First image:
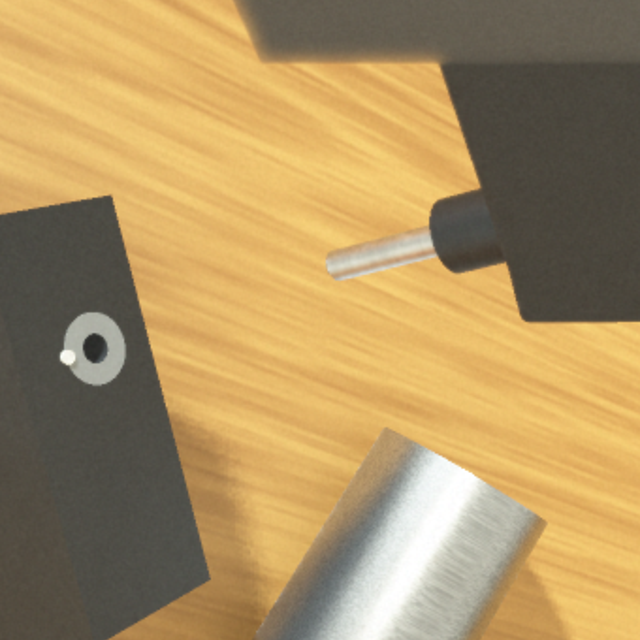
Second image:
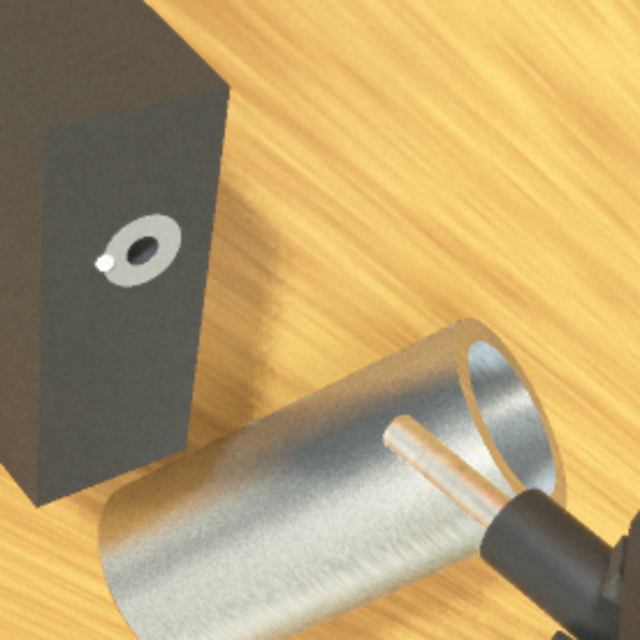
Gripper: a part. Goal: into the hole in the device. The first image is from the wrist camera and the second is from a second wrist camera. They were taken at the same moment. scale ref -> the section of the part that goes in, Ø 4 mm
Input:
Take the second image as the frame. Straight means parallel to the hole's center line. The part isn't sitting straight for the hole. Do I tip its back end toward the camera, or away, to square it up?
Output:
Away
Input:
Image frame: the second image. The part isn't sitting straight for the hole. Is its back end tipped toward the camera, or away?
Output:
Toward
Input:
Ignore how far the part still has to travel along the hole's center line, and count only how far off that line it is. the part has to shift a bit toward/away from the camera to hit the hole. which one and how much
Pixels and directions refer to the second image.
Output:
away, 3.3 mm
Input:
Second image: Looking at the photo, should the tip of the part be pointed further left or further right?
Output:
It should be pointed further right.
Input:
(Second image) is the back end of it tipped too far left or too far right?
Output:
right
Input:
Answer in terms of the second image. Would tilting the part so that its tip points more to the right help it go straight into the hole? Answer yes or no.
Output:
yes
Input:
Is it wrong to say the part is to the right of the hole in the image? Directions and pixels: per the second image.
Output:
No
